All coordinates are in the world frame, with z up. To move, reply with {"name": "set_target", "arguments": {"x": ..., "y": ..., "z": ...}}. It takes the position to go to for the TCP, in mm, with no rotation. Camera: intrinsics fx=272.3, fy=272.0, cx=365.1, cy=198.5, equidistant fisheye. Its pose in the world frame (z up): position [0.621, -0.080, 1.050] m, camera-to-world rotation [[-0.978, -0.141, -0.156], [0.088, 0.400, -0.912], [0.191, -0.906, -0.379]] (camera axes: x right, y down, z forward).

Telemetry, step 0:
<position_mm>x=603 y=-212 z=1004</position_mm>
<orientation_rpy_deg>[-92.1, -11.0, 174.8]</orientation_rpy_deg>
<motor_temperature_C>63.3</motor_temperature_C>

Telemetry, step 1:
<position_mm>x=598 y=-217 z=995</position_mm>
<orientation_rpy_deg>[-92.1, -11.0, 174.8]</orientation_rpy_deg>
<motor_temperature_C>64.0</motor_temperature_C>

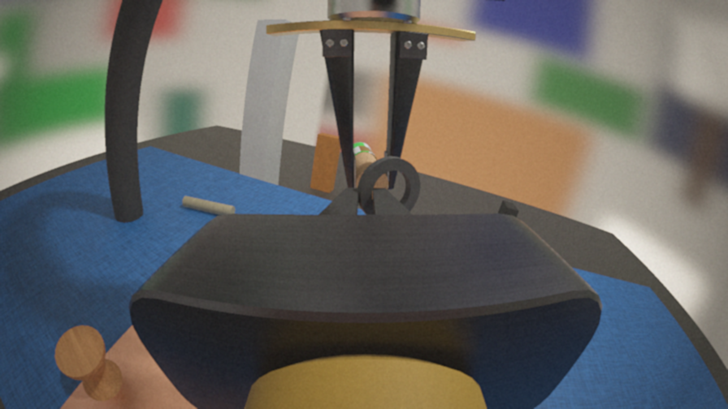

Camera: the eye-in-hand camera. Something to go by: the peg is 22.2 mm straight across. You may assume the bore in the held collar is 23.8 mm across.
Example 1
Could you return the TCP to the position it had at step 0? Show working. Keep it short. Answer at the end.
Now at x=598 y=-217 z=995
Move by x=5 y=5 z=9
x: 598 + 5 = 603
y: -217 + 5 = -212
z: 995 + 9 = 1004
=> {"name": "set_target", "arguments": {"x": 603, "y": -212, "z": 1004}}

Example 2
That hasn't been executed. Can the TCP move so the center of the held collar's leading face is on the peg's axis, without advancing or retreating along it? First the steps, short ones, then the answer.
Now at x=598 y=-217 z=995
Move by x=2 y=0 z=-9
x: 598 + 2 = 600
y: -217 + 0 = -217
z: 995 - 9 = 986
=> {"name": "set_target", "arguments": {"x": 600, "y": -217, "z": 986}}

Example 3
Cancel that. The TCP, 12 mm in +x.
{"name": "set_target", "arguments": {"x": 610, "y": -217, "z": 995}}
